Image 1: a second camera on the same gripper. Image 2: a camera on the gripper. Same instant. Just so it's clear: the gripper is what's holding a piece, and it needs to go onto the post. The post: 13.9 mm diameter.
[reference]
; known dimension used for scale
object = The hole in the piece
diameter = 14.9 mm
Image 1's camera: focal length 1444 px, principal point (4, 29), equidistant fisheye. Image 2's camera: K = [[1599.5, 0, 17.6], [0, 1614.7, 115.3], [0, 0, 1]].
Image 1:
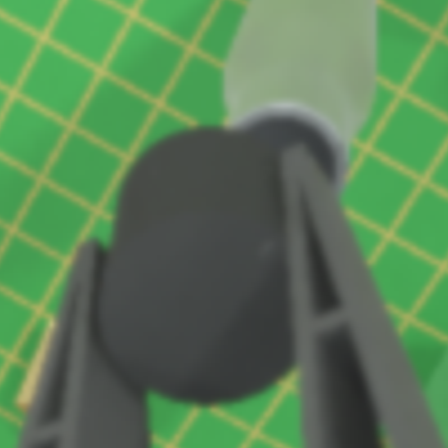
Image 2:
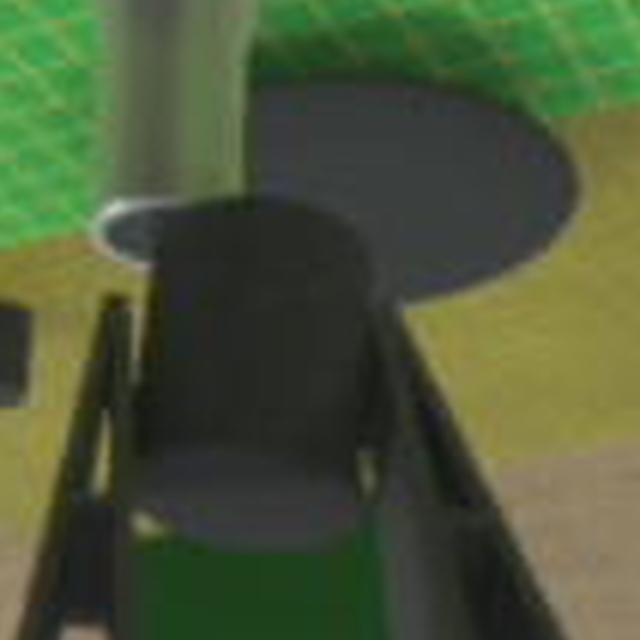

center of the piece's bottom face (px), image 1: (209, 213)
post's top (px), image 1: (282, 168)
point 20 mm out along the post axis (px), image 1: (267, 237)
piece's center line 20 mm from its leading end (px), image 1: (208, 296)
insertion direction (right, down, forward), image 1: [0.25, -0.23, 0.94]
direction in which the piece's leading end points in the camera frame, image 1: [0.14, -0.26, 0.96]
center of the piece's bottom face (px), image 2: (262, 255)
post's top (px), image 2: (164, 237)
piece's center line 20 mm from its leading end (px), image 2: (243, 462)
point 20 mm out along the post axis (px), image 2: (156, 449)
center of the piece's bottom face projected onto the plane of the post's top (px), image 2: (262, 240)
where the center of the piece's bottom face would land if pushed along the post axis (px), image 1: (211, 208)

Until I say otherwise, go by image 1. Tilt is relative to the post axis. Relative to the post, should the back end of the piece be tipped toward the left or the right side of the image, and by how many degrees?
Toward the left side, 7 degrees

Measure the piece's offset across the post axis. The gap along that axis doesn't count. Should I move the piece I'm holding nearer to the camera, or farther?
I should move it nearer.

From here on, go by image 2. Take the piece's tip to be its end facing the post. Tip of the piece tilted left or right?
Right
